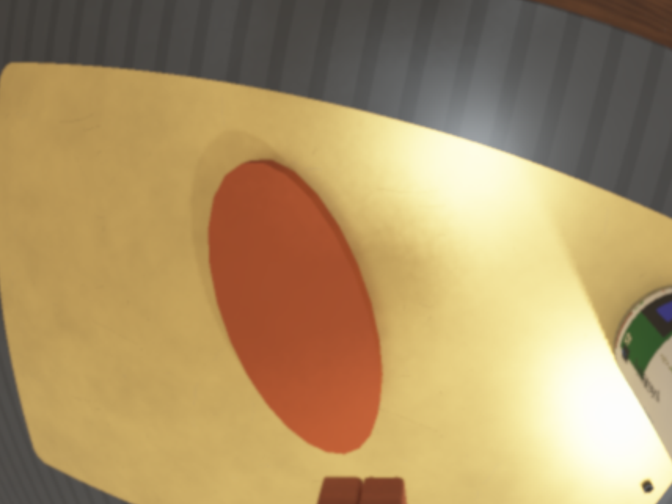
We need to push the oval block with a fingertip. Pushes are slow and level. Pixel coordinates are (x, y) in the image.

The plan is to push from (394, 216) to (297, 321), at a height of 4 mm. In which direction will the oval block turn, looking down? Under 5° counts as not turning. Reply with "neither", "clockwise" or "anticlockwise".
neither
